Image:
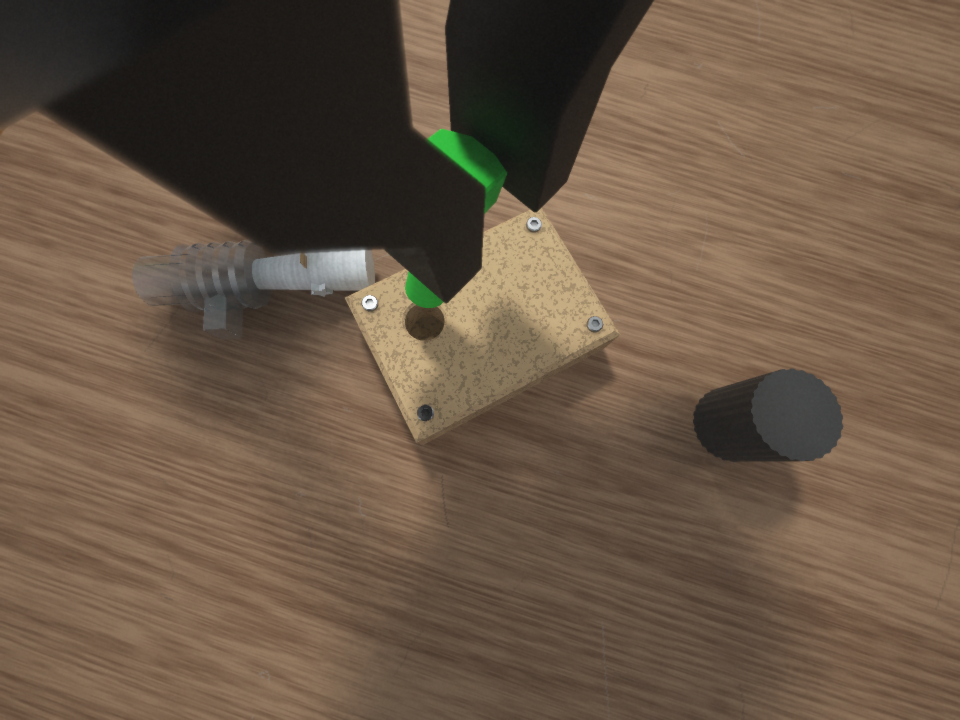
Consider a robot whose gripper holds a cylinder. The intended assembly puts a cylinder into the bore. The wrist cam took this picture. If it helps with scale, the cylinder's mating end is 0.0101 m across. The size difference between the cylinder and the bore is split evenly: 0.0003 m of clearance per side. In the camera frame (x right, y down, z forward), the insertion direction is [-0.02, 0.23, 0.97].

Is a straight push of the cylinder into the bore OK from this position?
No. Tilt the cylinder's tail end 18° left and 11° to the near side, pivoting on its tip. Shift the cylinder 2.4 mm left and 2.4 mm to the near side. Then push it straight in.
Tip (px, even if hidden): x=426, y=291
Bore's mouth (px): x=424, y=320
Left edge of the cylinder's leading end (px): x=407, y=293
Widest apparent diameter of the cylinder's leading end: 38 px
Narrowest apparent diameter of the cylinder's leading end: 30 px
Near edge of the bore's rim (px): x=429, y=339
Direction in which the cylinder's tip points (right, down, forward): [-0.26, 0.47, 0.84]
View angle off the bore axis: 19°
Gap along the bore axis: 13.5 mm
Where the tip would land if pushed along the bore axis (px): x=430, y=310
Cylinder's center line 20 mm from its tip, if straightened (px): x=416, y=254
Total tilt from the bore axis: 21°
